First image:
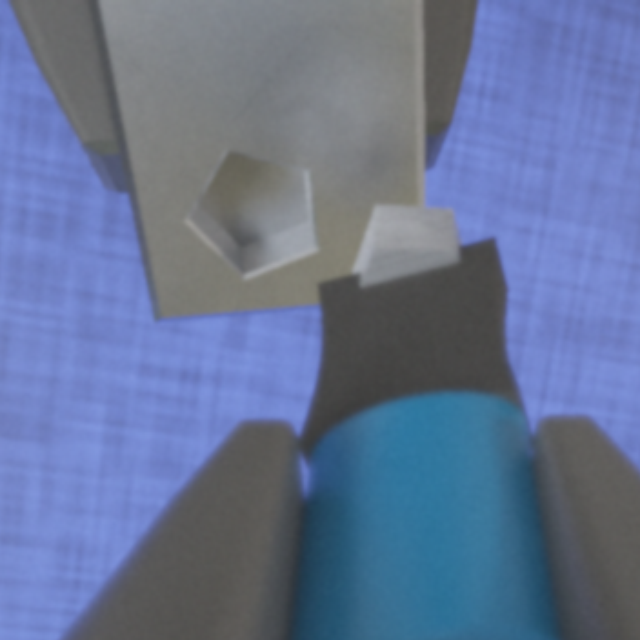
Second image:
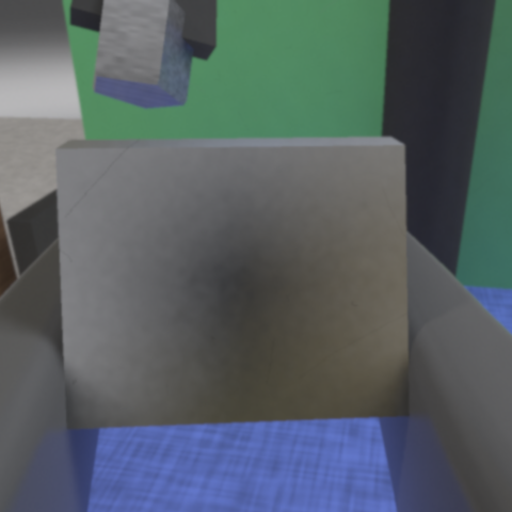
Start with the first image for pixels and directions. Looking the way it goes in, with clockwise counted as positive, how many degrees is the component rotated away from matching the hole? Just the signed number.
-15.1
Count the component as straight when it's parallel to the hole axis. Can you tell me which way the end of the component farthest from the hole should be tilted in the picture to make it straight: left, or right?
Right
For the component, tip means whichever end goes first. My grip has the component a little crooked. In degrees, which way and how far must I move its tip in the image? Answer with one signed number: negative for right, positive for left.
9.2°
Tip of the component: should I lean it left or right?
Left.
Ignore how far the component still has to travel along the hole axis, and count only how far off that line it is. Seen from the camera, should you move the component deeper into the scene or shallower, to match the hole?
Shallower
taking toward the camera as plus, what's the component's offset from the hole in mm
-2.9 mm
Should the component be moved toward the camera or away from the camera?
toward the camera
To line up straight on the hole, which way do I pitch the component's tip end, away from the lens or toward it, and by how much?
Toward the lens, 2.4°
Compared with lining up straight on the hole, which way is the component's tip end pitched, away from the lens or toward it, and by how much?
Away from the lens, 2.4°
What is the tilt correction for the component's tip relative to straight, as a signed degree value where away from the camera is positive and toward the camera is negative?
-2.4°
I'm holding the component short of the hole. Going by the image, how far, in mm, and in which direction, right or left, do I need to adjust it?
14.3 mm, left
